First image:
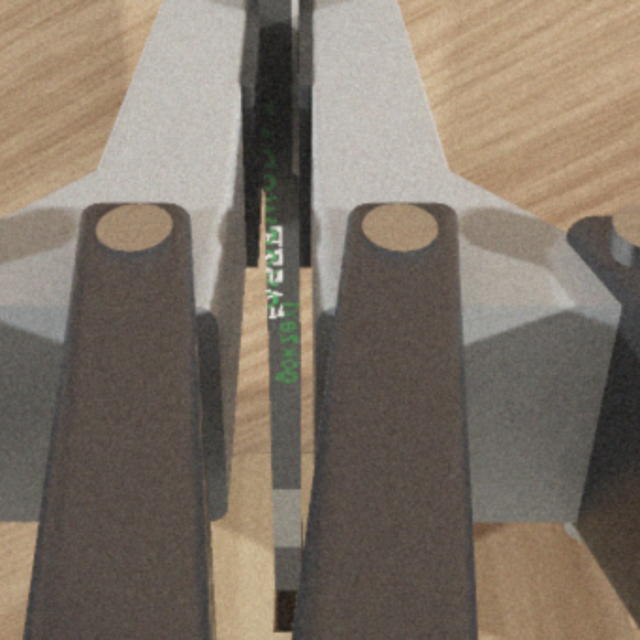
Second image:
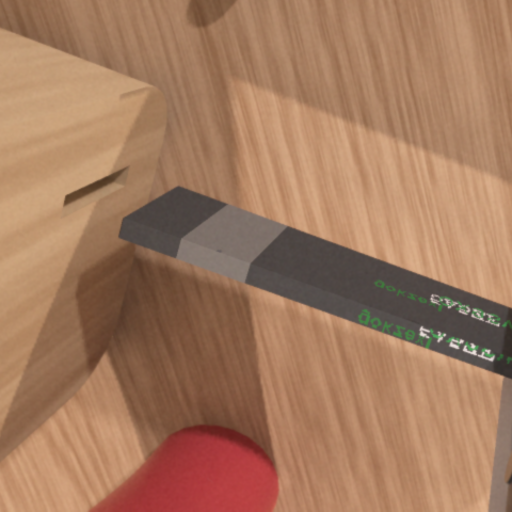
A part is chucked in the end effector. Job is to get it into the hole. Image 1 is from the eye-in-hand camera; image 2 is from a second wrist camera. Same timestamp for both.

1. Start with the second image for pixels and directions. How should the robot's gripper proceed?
It's lined up and straight, so push it straight in.

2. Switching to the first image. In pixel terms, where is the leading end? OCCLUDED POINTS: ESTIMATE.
x=288, y=530

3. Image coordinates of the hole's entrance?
x=288, y=569

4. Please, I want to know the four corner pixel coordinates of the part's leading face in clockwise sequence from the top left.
x=277, y=475, x=301, y=475, x=301, y=591, x=274, y=591

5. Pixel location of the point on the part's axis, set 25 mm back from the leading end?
x=287, y=406

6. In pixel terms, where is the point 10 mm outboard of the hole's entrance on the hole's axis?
x=288, y=525

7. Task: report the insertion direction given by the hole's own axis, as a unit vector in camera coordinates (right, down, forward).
[0.00, 0.87, 0.50]

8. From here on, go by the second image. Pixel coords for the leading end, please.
x=149, y=209

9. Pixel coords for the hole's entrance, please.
x=97, y=190

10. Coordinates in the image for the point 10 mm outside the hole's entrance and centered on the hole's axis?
x=155, y=211

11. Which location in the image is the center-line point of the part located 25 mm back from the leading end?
x=292, y=261

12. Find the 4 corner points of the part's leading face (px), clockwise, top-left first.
x=122, y=217, x=177, y=185, x=172, y=203, x=117, y=237

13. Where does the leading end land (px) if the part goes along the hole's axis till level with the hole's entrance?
x=97, y=190

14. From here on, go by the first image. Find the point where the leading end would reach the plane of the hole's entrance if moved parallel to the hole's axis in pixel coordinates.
x=289, y=569

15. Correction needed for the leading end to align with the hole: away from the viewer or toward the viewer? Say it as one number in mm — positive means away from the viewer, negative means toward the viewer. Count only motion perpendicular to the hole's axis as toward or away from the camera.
0.0
